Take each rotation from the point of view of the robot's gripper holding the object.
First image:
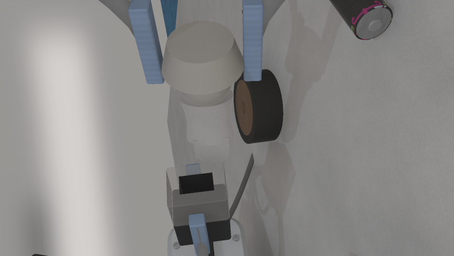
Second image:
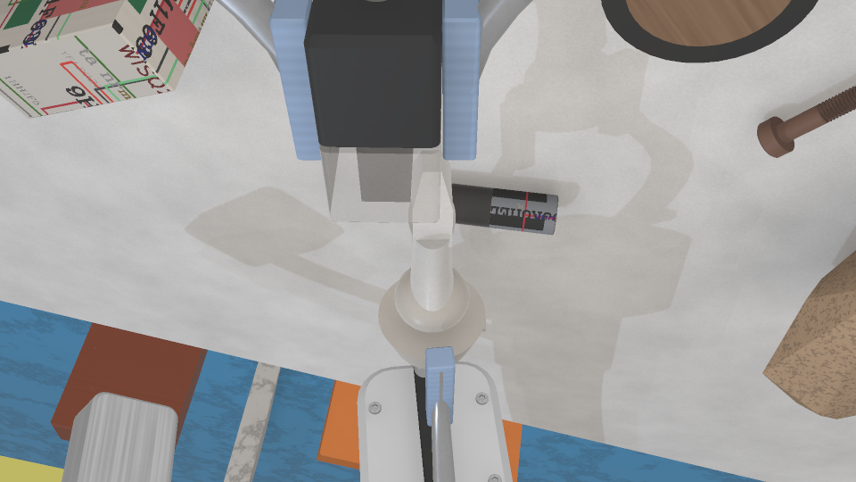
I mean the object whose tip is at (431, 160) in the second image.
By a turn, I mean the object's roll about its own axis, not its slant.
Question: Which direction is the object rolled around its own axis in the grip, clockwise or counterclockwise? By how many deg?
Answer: 4 degrees counterclockwise
